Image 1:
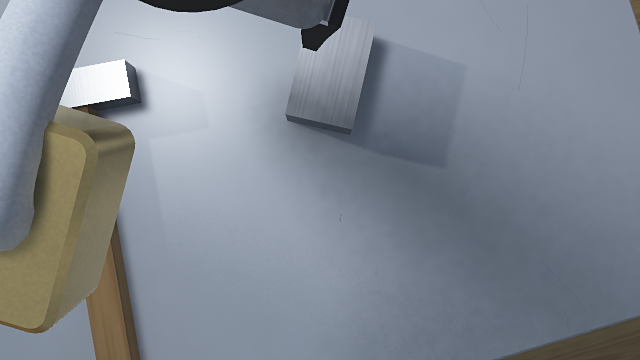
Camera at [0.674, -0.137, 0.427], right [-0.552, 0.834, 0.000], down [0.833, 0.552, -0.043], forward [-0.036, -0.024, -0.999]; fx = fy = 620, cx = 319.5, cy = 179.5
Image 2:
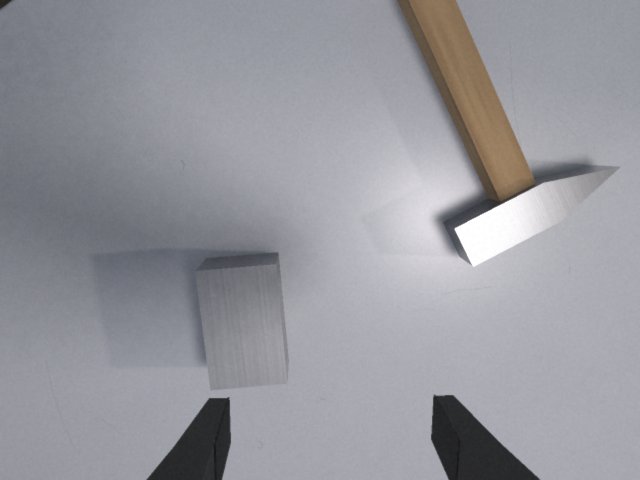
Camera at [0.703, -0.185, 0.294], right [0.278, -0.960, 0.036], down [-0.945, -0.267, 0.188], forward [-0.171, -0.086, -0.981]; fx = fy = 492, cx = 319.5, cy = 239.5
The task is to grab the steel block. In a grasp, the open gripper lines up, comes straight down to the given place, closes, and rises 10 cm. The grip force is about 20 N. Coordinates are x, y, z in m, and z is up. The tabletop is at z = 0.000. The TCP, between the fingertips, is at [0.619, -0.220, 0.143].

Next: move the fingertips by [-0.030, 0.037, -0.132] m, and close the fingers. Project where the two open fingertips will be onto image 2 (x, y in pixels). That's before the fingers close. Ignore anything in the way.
[189, 328] and [302, 327]

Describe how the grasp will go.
It's held firmly, and lifts cleanly.
